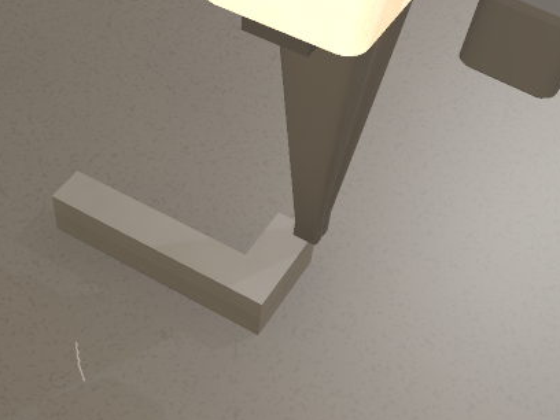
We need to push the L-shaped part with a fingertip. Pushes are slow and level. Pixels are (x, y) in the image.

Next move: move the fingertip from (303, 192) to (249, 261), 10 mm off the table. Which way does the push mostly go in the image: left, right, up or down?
down

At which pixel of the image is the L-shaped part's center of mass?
(188, 251)

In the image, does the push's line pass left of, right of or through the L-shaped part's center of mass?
Right of it

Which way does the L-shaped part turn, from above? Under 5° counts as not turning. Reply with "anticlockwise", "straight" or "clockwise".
clockwise
